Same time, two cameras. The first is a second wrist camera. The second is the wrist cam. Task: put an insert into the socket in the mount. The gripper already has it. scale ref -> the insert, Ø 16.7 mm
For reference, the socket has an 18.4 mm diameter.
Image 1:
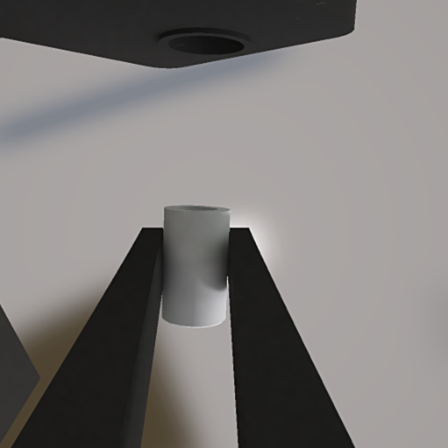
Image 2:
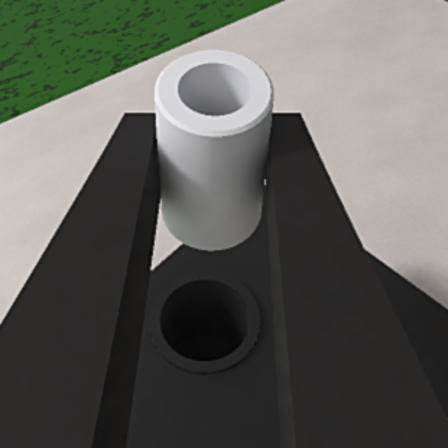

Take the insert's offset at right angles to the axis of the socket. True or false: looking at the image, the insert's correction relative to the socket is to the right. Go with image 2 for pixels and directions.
False

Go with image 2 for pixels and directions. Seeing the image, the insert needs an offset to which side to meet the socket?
The left

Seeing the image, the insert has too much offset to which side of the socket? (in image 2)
The right
